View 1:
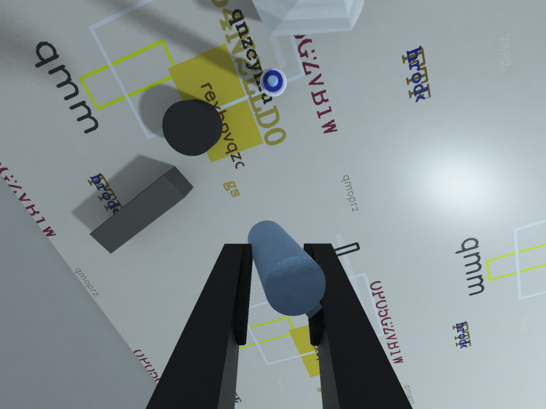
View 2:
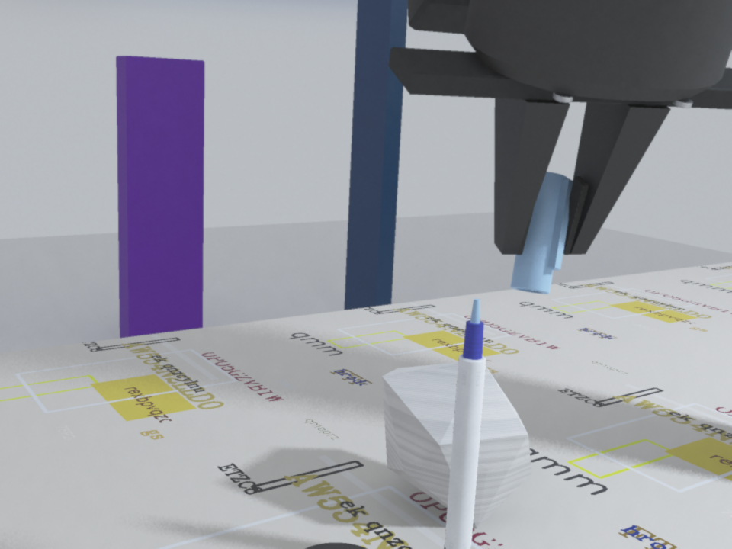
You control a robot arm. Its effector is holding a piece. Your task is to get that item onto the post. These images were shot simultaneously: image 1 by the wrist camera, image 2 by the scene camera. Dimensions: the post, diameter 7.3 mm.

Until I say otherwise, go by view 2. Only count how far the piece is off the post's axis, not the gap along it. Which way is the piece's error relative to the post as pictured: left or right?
Right
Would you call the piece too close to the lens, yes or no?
Yes
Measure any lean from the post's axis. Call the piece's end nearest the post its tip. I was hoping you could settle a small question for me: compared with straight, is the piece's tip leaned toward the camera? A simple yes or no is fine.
Yes
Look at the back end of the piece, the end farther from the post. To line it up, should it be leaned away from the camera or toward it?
Toward it
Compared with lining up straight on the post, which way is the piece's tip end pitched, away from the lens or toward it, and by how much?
Toward the lens, 17.1°
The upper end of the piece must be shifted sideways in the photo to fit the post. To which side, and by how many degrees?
Left, 4.5°
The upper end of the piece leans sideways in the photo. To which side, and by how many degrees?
Right, 4.5°
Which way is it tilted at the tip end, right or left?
left
